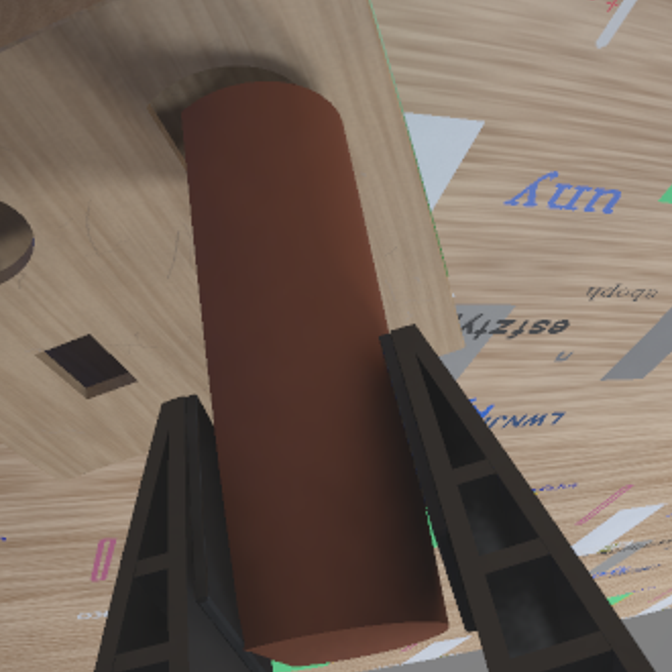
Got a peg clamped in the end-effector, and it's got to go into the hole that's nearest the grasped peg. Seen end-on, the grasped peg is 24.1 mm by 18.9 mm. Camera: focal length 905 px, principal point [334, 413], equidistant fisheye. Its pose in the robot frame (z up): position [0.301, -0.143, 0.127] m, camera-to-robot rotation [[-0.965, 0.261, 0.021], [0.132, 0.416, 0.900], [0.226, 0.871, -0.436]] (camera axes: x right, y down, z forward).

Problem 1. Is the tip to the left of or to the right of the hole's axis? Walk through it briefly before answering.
Tip at [254, 143], hole at [224, 135]
Gap along the axis ≈ 3.8 mm
Pushed straight in, it lands at [249, 124]
Its miss has a component of 27.1 px right
Scale that way ≈ 7.39 px/mm
Offset = 27.1 / 7.39 = 3.7 mm
=> right
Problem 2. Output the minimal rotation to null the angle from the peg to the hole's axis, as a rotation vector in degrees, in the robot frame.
[4, -4, 0]
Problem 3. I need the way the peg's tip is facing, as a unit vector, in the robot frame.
[-0.07, -0.06, -1.00]
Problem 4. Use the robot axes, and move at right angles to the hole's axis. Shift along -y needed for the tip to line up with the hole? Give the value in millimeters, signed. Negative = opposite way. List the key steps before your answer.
Move right ≈ -3.7 mm, along [-1.00, 0.06, 0.00]
Move to the far side ≈ 0.9 mm, along [0.06, 1.00, 0.00]
y: -3.7 × 0.06 + 0.9 × 1.0 = 0.7 mm
=> -0.7
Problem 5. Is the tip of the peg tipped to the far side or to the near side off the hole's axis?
near side
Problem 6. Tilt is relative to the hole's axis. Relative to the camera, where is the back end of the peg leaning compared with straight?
Away from the camera
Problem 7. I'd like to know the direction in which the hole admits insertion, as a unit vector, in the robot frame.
[0.00, 0.00, -1.00]
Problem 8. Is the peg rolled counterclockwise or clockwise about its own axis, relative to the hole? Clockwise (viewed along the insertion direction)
clockwise
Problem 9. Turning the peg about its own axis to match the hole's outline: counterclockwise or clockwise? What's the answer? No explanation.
counterclockwise
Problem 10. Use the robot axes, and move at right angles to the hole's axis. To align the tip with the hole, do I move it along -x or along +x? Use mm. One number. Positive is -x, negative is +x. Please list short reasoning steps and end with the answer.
Move right ≈ -3.7 mm, along [-1.00, 0.06, 0.00]
Move to the far side ≈ 0.9 mm, along [0.06, 1.00, 0.00]
x: -3.7 × -1.0 + 0.9 × 0.06 = 3.8 mm
=> -3.8
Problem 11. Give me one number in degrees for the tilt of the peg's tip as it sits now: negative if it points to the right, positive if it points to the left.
-4°
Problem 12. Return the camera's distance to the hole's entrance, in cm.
12.5 cm
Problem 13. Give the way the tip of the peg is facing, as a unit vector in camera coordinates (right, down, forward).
[-0.16, -0.91, 0.38]
